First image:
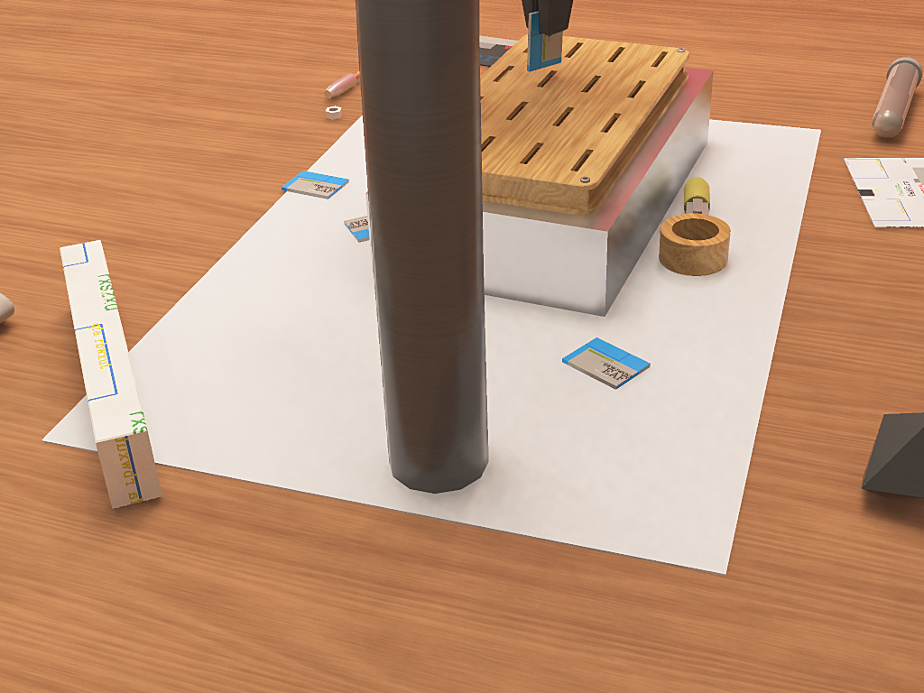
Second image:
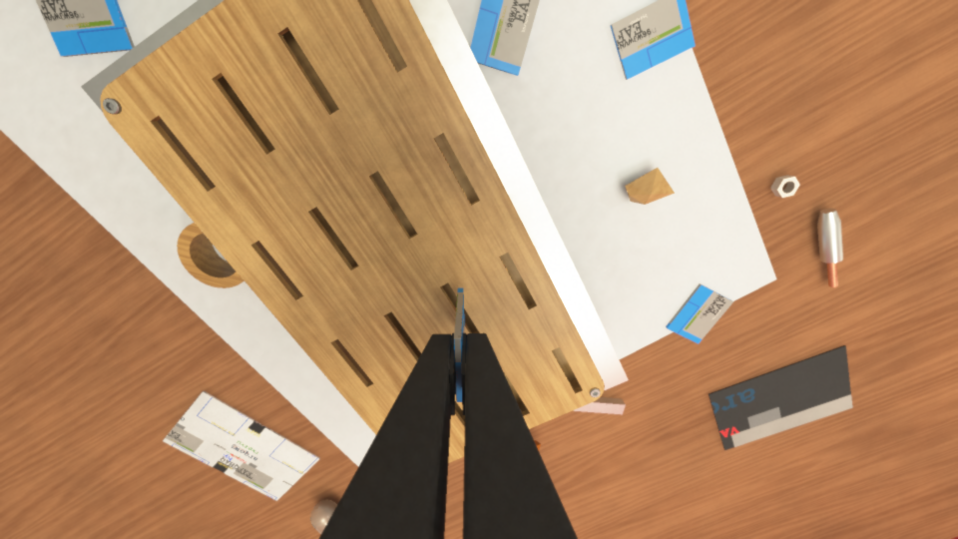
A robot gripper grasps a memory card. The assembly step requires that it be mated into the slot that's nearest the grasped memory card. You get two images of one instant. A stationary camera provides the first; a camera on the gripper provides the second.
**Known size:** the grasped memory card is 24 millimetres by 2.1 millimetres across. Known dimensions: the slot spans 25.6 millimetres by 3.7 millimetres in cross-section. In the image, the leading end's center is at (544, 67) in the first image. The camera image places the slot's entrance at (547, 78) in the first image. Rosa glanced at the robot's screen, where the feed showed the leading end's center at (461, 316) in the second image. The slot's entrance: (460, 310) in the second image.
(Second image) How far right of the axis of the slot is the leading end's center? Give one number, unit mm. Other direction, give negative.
1
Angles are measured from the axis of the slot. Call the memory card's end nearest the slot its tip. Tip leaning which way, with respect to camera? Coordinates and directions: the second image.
Toward the camera.
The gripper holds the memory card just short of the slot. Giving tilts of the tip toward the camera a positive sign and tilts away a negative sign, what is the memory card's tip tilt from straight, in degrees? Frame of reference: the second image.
+3°
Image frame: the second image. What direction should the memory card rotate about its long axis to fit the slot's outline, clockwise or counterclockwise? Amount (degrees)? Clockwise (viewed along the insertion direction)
Counterclockwise, 28 degrees
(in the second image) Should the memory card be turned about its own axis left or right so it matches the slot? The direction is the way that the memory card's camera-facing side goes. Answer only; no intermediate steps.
Left
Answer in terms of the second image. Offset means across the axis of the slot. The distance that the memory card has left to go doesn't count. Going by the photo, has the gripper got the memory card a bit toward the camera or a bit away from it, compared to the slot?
A bit toward the camera, 2 mm.
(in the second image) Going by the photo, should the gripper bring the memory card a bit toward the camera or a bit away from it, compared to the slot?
A bit away from the camera, 2 mm.
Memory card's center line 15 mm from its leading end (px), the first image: (545, 40)
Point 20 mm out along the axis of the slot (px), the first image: (547, 43)
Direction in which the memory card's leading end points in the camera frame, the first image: [0.00, 0.85, 0.53]
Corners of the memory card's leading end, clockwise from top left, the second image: (457, 287), (463, 287), (464, 342), (459, 342)
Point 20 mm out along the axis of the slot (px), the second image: (459, 338)
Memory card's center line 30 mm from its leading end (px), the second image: (458, 367)
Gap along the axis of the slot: 7 mm
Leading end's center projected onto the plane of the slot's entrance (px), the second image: (461, 307)
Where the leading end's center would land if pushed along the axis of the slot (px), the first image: (544, 79)
